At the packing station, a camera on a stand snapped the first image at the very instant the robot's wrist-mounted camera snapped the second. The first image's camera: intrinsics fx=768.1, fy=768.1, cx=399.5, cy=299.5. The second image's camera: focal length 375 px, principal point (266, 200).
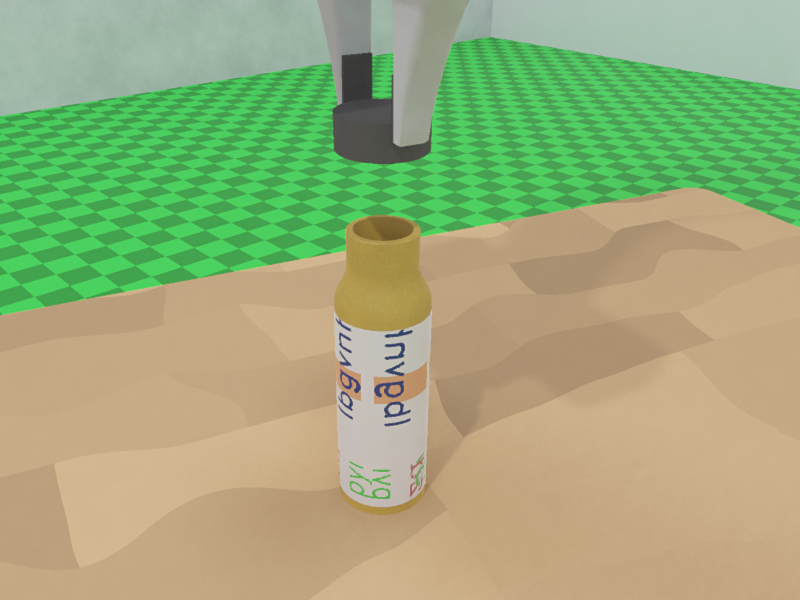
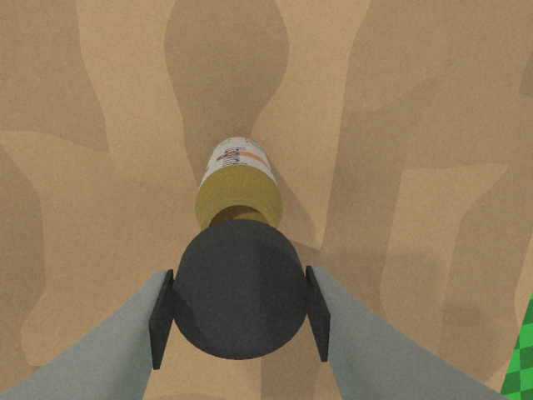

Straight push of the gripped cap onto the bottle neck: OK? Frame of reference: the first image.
Yes. It's lined up and straight, so slide it straight on.

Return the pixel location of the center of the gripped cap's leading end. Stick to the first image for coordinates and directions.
(382, 149)

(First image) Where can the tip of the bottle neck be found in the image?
(383, 228)

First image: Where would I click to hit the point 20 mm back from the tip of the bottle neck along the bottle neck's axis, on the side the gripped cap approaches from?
(383, 169)

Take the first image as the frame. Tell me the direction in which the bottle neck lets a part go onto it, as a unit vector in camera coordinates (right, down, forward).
[-0.01, 0.88, 0.47]

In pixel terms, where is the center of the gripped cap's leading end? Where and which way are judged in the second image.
(240, 275)

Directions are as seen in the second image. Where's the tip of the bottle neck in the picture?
(239, 235)

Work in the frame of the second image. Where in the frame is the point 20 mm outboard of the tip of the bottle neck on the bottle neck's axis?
(239, 264)

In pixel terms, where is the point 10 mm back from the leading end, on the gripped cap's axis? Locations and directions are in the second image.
(240, 297)

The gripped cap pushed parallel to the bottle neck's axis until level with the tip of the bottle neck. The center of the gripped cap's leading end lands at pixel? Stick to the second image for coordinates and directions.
(239, 234)

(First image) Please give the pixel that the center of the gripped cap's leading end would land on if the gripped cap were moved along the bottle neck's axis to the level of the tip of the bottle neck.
(382, 228)
